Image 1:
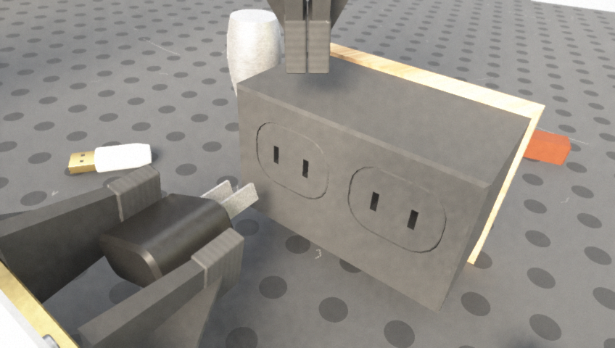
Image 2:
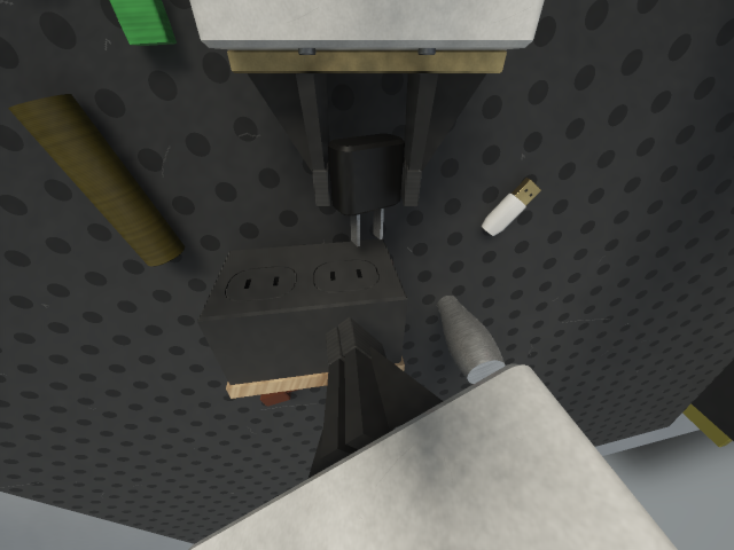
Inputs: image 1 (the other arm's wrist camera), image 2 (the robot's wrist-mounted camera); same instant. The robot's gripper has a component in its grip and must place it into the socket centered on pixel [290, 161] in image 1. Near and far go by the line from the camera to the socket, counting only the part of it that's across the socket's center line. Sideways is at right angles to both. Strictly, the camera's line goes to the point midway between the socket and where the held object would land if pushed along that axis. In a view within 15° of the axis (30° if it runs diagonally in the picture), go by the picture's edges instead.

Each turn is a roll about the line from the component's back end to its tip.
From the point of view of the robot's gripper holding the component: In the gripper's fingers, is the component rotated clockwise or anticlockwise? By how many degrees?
anticlockwise, 31 deg
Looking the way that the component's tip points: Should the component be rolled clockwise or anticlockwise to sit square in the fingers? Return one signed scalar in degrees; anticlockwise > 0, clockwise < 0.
-31
